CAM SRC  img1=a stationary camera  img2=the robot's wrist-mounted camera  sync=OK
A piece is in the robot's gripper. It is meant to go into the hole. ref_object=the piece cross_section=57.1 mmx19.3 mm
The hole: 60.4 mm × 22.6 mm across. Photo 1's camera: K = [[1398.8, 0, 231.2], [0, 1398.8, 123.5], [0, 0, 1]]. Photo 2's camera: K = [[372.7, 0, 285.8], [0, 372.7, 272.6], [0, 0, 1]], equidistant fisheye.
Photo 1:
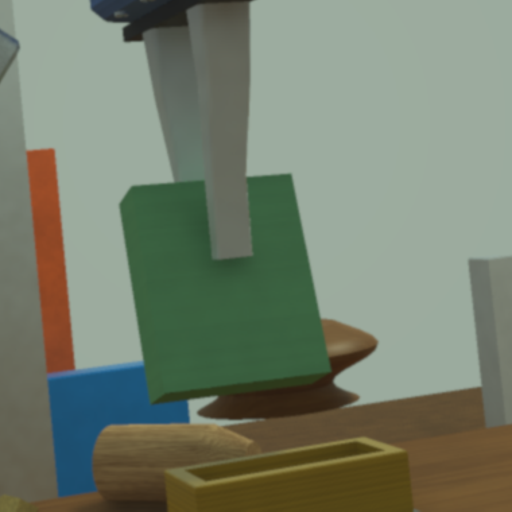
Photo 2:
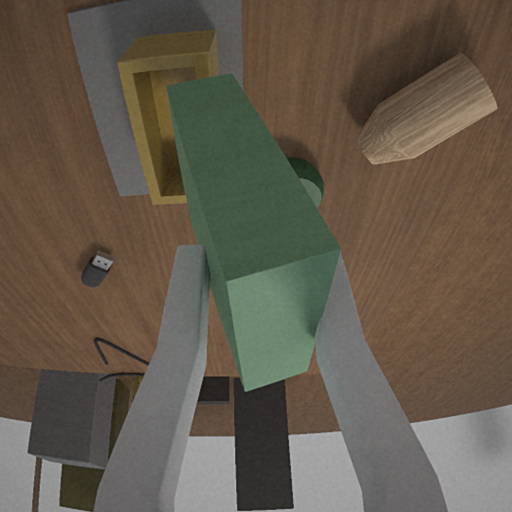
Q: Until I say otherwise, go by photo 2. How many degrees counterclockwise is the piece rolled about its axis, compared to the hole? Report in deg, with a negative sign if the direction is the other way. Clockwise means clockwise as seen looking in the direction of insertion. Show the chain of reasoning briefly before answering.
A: Across its leading end, its midline runs from (179, 162) to (235, 149)
Matched to the hole, that would run from (179, 162) to (235, 149)
So it's rolled about 0°
Final answer: 0

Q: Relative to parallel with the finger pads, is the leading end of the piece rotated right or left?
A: left

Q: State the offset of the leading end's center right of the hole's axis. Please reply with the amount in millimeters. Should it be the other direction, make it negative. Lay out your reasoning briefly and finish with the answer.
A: Leading end at (207, 155), hole at (174, 139)
Gap along the axis ≈ 22.1 mm
Pushed straight in, it lands at (212, 121)
Its miss has a component of 33.6 px right
Scale that way ≈ 2.57 px/mm
Offset = 33.6 / 2.57 = 13.1 mm
Final answer: 13.1

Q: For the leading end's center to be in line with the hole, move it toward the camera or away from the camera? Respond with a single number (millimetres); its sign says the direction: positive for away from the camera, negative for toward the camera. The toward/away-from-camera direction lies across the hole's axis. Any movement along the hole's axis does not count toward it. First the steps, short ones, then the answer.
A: Photo 2: leading end at (207, 155), hole at (174, 139)
Photo 1: leading end at (240, 388), hole at (284, 460)
Let g be the gap along the axis, d the offset away from photo 2's camera, and s the offset to the right in photo 2
s ≈ 13.1 mm
In photo 2 it looks 2.6 mm out along the axis: 0.57 g + 0.82 d - 0.06 s = 2.6
In photo 1 it looks 24.1 mm out along the axis: 0.98 g + 0.01 d + 0.19 s = 24.1
Solving: g = 22.2 mm, d = -11.3 mm
Final answer: 11.3

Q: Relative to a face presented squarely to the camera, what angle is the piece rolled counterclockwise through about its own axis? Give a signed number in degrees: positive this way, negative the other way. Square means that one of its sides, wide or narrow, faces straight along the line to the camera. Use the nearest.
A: -11

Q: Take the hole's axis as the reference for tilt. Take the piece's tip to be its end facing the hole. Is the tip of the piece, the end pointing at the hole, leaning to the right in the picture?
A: No
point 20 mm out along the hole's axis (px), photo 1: (278, 397)
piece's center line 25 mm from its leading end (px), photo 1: (227, 314)
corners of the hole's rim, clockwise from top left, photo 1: (183, 470), (356, 440), (386, 450), (205, 481)
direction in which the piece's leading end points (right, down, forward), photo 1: [0.17, 0.93, -0.33]
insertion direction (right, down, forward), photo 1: [0.10, 0.99, -0.05]
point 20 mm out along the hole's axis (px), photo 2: (165, 170)
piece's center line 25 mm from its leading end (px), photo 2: (226, 205)
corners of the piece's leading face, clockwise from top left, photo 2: (165, 85), (231, 73), (238, 208), (190, 221)
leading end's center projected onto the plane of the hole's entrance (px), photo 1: (247, 456)

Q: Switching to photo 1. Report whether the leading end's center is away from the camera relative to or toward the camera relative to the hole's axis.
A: away

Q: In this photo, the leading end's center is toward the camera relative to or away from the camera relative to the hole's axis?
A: away
